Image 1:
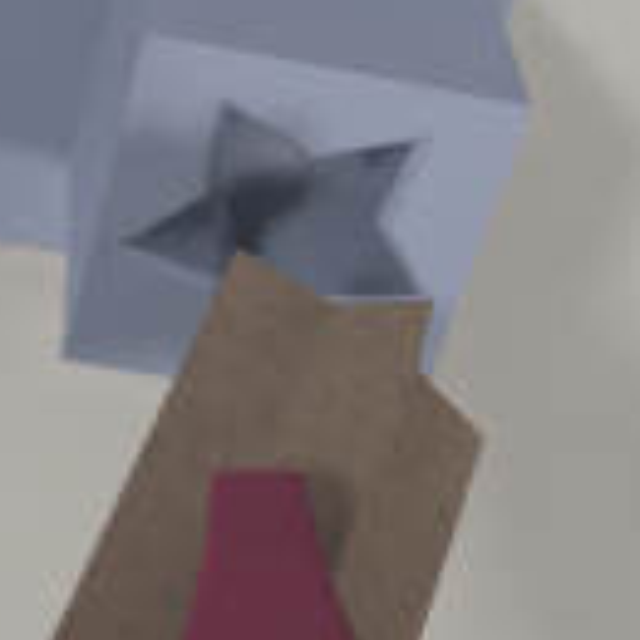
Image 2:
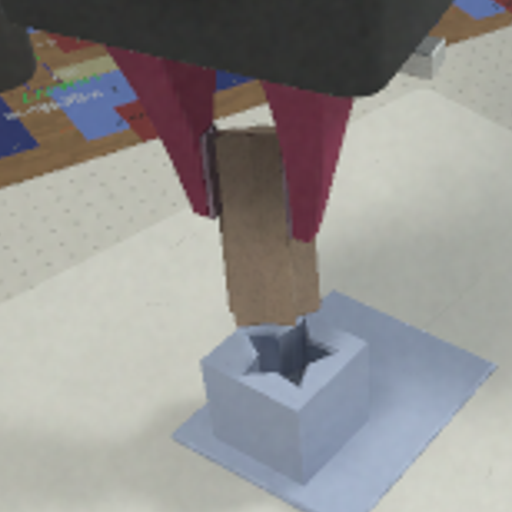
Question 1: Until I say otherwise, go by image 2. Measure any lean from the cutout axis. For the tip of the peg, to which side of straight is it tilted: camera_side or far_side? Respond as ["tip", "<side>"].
["tip", "camera_side"]
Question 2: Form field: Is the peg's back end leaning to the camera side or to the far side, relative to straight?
The back end leans 25° to the far side.
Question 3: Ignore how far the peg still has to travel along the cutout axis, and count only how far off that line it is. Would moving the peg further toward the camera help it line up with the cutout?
No
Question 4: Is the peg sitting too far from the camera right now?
No
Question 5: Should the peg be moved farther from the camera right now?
Yes
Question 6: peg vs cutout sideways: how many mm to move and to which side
2.4 mm, right
